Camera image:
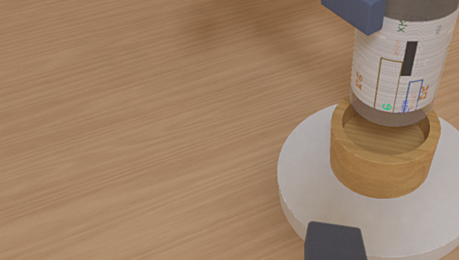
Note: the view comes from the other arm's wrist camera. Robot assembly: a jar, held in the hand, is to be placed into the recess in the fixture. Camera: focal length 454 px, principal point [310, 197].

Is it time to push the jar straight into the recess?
Yes. It's lined up and straight, so push it straight in.
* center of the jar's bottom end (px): [390, 99]
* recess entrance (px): [385, 122]
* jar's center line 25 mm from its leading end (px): [396, 65]
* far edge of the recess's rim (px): [390, 94]
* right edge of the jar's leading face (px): [429, 105]
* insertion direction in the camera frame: [0.00, 0.60, 0.80]
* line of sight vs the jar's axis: 50.0 degrees
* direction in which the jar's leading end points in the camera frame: [0.00, 0.60, 0.80]
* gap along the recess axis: 18 mm
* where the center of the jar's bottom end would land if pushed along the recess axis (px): [386, 122]
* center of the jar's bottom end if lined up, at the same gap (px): [389, 100]
